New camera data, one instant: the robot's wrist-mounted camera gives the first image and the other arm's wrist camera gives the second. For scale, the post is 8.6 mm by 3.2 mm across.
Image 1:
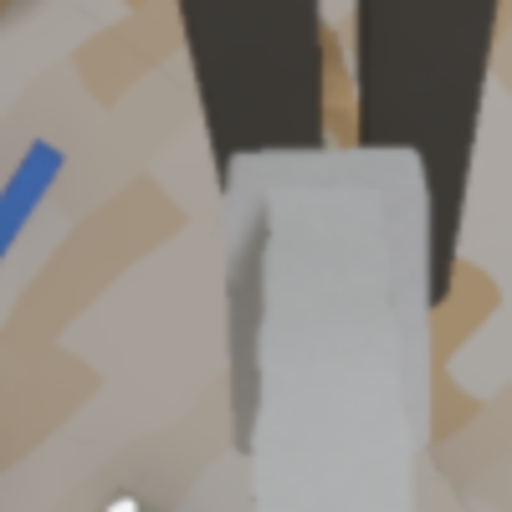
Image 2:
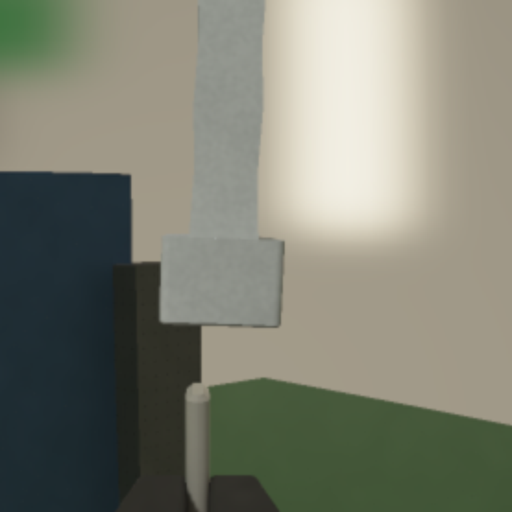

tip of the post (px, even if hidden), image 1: (356, 359)
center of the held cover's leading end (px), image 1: (326, 278)
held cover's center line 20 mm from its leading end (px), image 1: (329, 374)
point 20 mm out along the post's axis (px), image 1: (372, 448)
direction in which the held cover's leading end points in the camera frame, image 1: [-0.05, -0.38, 0.93]
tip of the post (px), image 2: (197, 388)
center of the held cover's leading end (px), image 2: (218, 316)
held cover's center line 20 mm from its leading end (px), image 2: (224, 151)
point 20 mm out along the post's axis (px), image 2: (197, 241)
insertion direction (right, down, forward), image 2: [0.00, 0.96, 0.29]
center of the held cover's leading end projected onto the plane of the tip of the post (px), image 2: (217, 406)
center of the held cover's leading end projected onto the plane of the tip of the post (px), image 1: (320, 237)

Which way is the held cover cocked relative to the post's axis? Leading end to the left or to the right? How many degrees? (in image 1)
2° right

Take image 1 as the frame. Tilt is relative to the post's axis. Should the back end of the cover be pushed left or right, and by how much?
Right, 2°

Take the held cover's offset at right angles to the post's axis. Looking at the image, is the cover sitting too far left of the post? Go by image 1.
Yes

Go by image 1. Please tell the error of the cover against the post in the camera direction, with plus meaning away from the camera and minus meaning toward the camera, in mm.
-10 mm

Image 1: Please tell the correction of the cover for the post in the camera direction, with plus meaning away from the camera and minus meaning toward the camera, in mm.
+10 mm

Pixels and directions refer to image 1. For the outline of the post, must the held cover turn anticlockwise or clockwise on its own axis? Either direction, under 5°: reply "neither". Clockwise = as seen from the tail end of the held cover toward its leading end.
neither
